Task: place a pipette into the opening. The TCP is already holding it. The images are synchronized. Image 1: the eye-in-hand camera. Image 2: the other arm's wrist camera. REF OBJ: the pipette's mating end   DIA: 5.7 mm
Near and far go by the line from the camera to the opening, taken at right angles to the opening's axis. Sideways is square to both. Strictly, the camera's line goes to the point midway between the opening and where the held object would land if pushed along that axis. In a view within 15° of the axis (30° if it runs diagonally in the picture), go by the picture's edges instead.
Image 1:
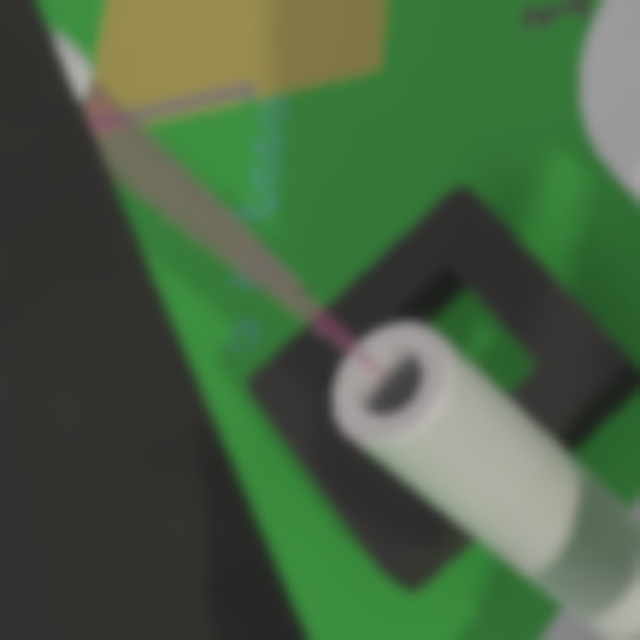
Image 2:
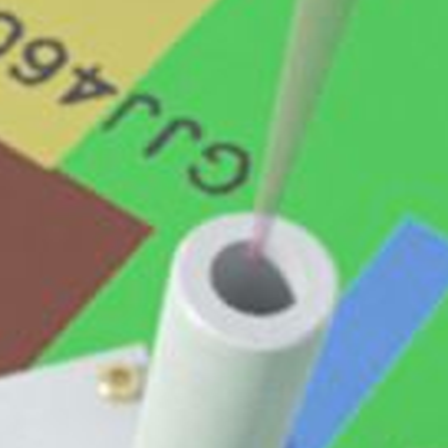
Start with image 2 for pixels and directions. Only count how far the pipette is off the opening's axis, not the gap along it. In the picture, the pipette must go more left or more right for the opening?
More right
